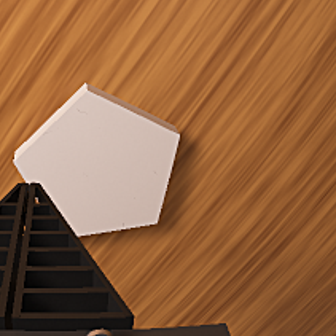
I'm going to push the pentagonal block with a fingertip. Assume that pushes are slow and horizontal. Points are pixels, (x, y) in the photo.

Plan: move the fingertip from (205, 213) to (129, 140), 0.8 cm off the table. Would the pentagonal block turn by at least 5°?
Yes
